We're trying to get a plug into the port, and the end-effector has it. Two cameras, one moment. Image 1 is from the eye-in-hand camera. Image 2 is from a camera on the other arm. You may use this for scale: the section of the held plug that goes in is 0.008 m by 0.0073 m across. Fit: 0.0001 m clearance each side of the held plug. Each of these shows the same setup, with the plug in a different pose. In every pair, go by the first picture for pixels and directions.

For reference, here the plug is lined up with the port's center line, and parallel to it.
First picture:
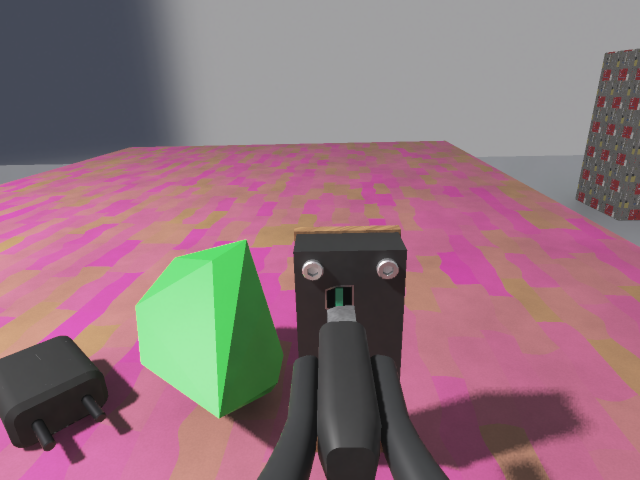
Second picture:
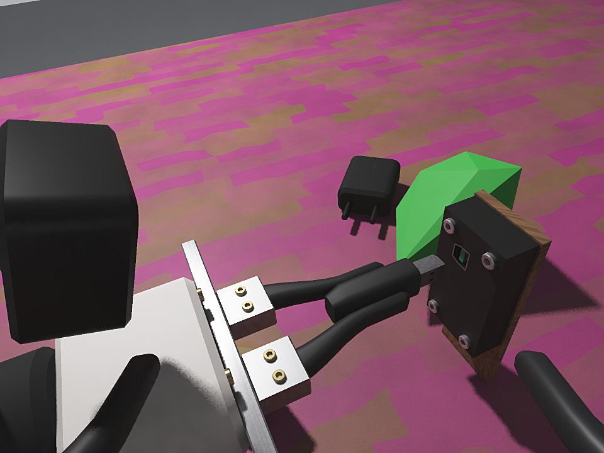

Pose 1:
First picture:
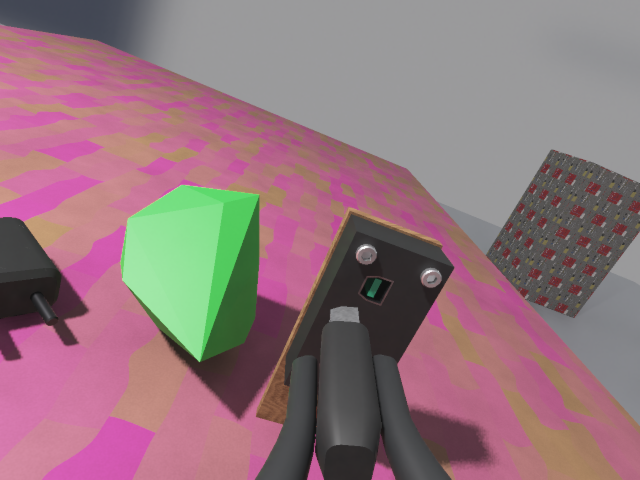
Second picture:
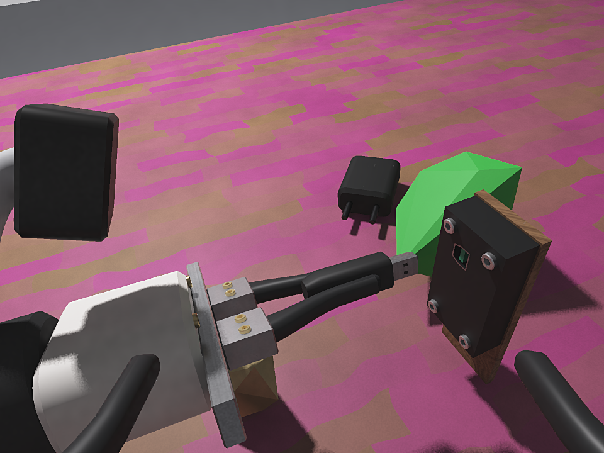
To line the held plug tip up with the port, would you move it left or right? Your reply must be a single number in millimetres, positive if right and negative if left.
10.9
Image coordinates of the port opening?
(374, 289)

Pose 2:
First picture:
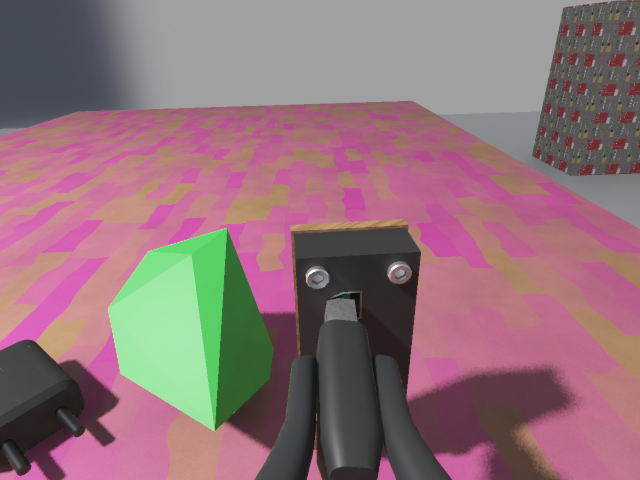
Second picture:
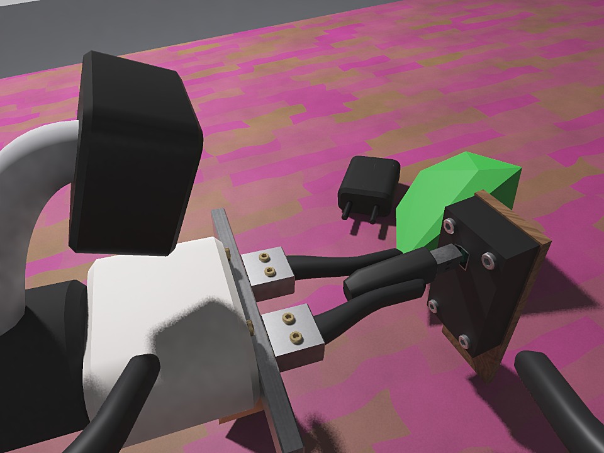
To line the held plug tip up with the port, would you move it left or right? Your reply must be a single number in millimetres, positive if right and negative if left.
2.1
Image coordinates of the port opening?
(346, 306)

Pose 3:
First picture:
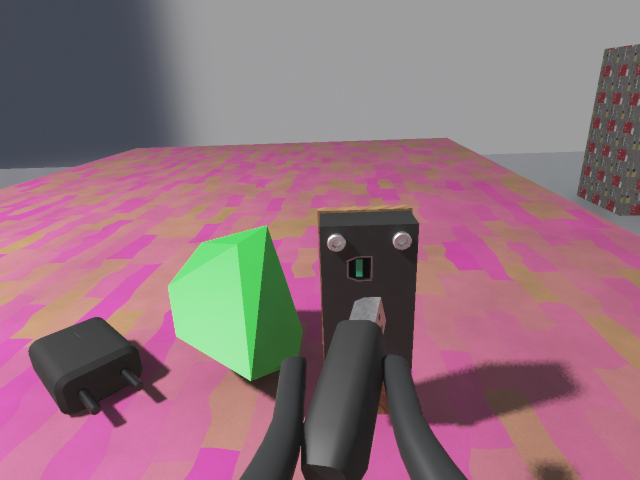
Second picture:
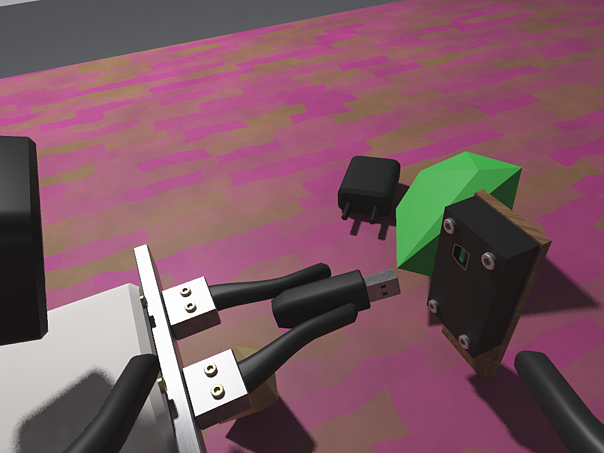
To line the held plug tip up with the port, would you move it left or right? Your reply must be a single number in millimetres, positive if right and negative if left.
-0.8
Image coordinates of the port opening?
(359, 268)

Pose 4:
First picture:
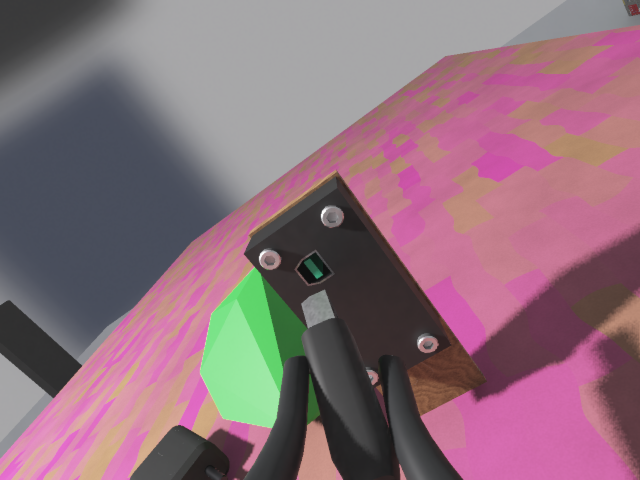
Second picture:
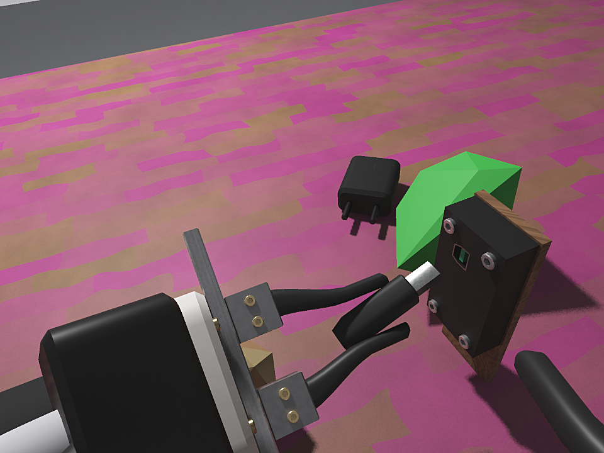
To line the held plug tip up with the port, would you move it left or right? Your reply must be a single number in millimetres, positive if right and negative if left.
-1.5
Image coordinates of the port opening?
(313, 269)

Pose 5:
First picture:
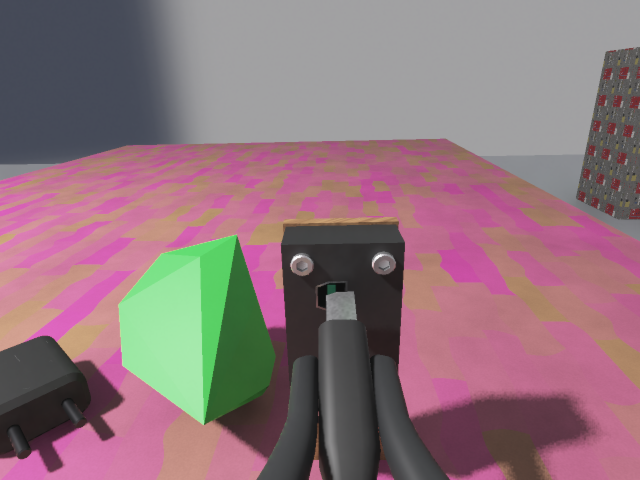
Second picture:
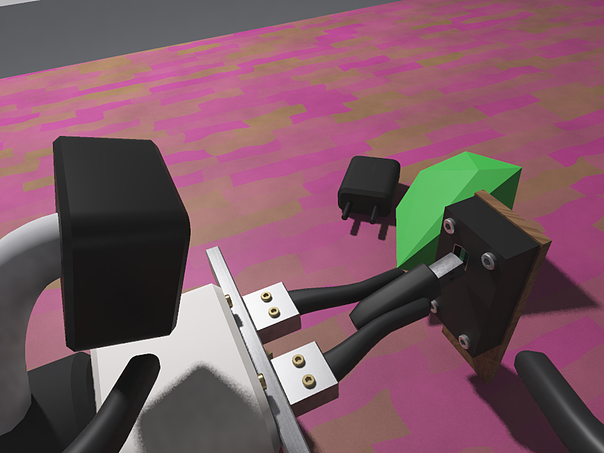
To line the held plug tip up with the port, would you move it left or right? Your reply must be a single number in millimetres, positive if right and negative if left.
-2.2
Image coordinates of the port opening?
(331, 296)
